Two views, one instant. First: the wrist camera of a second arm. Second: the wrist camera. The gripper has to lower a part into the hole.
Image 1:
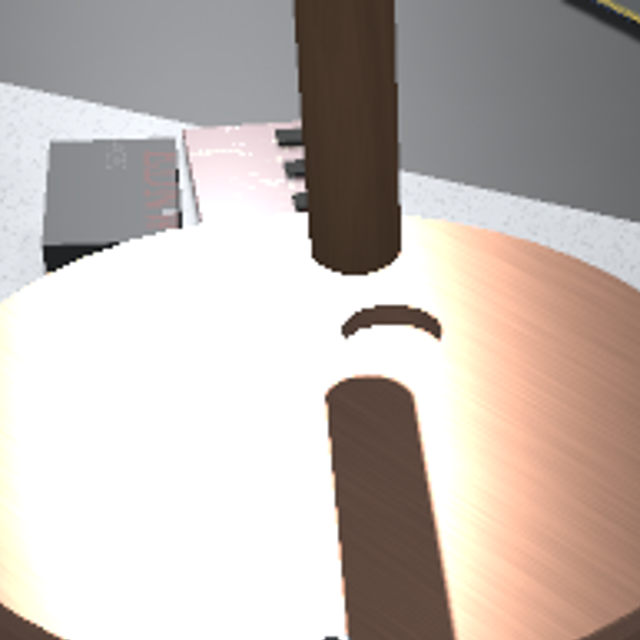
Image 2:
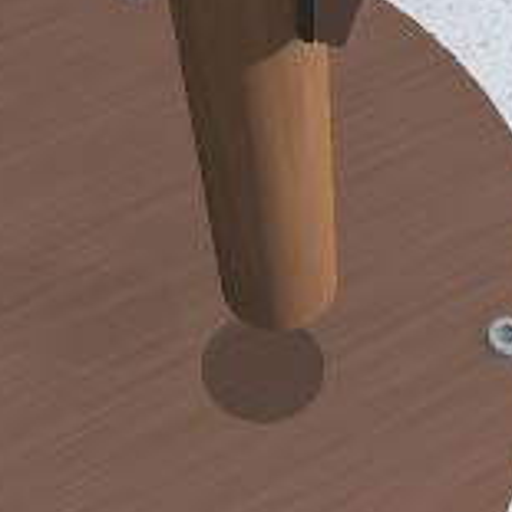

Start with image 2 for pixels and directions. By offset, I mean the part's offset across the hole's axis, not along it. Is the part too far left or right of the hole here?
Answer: right

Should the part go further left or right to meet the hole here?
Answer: left

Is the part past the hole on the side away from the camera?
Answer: Yes

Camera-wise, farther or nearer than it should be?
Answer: Farther

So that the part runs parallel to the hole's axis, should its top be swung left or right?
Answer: right

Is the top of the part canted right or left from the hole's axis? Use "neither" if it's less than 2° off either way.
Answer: left

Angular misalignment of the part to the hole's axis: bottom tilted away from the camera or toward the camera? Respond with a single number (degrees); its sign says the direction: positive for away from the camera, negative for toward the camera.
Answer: -2

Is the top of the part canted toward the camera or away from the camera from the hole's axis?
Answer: away

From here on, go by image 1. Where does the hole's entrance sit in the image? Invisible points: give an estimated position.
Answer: [392, 330]

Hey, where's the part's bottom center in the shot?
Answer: [355, 252]

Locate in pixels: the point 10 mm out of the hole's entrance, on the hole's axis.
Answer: [392, 275]

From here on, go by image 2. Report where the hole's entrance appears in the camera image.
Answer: [263, 367]

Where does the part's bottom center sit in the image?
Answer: [279, 284]

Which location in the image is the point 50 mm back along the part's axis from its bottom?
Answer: [249, 9]

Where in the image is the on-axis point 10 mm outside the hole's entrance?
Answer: [261, 333]

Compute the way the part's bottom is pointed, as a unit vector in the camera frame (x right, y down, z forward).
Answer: [-0.06, 0.43, 0.90]

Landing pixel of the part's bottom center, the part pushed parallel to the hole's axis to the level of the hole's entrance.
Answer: [279, 332]

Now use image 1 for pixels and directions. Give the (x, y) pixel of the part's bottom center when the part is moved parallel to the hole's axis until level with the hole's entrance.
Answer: [356, 326]

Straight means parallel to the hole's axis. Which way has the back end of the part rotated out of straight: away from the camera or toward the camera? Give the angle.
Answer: Toward the camera, 3°
